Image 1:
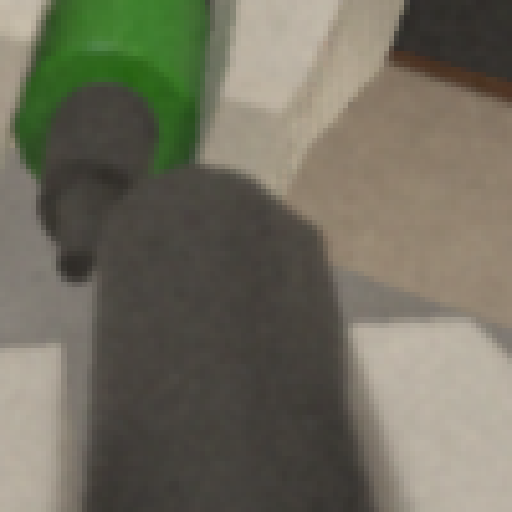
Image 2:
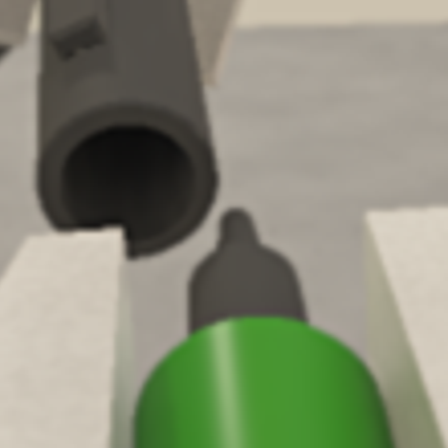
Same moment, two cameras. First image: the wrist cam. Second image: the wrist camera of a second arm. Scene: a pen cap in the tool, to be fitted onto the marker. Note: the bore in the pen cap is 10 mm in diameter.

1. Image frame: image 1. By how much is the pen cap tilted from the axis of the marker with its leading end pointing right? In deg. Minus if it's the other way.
-3

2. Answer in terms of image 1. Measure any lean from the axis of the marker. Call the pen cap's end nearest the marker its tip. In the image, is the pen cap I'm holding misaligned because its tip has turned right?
No

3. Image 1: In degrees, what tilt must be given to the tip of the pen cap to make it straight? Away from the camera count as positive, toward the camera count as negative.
-4°

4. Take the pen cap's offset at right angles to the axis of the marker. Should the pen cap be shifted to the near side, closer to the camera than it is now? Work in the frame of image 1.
No

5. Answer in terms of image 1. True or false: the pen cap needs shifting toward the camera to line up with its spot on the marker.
False
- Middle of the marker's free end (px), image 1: [75, 267]
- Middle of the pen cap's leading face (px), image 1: [199, 259]
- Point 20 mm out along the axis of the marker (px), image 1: [43, 414]
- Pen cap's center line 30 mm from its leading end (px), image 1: [214, 471]
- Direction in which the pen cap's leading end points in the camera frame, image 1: [0.07, -0.32, 0.95]
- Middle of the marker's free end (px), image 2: [235, 222]
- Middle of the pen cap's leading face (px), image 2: [127, 184]
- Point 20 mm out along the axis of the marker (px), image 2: [223, 113]
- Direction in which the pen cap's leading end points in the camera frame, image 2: [0.04, 0.44, -0.90]
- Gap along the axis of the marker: 0.7 mm
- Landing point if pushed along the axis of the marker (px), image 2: [127, 188]
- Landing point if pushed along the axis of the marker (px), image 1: [199, 254]
